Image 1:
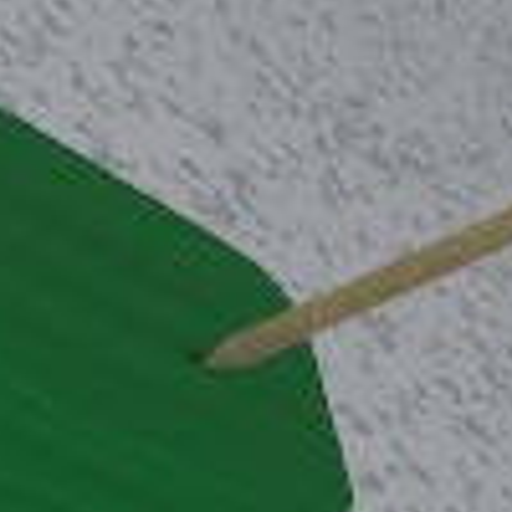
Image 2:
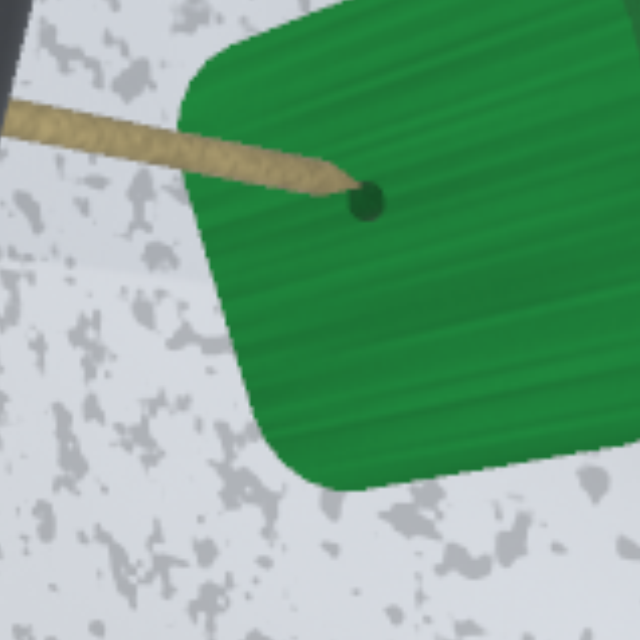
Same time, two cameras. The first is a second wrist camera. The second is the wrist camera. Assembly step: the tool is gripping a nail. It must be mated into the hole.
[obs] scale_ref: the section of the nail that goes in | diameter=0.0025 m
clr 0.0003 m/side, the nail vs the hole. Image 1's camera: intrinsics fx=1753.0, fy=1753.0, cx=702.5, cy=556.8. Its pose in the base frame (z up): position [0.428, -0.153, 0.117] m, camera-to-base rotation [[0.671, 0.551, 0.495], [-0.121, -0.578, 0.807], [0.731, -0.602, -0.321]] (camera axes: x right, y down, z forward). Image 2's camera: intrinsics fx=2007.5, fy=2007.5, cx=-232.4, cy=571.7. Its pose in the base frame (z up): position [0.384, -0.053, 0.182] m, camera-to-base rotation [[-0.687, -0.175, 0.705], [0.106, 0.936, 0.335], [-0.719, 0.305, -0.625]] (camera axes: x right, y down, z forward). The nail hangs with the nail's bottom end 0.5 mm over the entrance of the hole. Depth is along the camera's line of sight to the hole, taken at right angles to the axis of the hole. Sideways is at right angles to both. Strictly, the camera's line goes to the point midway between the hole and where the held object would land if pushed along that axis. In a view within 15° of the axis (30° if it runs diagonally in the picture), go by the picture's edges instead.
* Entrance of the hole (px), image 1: (198, 359)
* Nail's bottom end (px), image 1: (204, 366)
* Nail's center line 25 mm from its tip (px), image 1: (448, 254)
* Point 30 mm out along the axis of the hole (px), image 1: (452, 106)
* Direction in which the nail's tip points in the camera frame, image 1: [-0.85, 0.28, 0.44]
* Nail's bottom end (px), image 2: (357, 185)
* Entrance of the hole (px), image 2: (366, 201)
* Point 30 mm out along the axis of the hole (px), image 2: (115, 290)
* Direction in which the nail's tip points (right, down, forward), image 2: [0.84, 0.03, 0.55]
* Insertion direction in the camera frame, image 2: [0.72, -0.31, 0.63]
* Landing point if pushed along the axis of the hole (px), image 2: (360, 184)
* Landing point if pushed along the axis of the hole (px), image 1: (200, 370)
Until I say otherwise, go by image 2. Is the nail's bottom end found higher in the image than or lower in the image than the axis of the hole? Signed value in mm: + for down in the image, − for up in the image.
-1.3
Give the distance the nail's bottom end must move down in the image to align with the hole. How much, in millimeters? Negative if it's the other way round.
1.3
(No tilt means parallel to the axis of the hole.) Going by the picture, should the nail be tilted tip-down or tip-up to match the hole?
tip-up
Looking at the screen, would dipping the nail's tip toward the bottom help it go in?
No
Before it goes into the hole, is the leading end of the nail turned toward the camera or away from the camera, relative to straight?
toward
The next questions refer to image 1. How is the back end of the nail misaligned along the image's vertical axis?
Tilted down
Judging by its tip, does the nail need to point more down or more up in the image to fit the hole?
down
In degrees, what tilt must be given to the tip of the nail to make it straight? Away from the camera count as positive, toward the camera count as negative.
-14°
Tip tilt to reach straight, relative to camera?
14° toward the camera.
